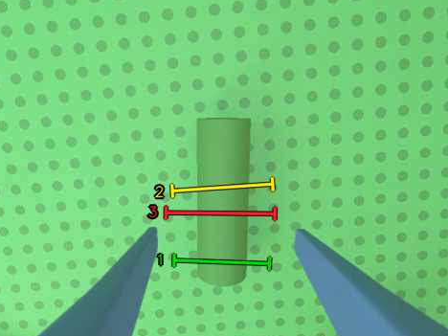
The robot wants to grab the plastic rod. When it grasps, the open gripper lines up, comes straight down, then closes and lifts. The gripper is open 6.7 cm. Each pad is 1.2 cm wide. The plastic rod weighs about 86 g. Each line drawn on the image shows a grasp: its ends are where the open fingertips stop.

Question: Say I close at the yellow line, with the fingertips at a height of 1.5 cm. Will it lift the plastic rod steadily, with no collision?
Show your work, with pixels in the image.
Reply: Open fingertips: (172, 190) and (272, 184)
Way in: clear.
The fingers overlap it by 1.9 cm from their tips.
Width at the pads: 3.4 cm
Once gripped, the pads press on it head-on.
Weight: about 86 g
Center of mass: (222, 198), 0.7 cm horizontally from the middle of where it's gripped
The pads can hold that.
Answer: Yes
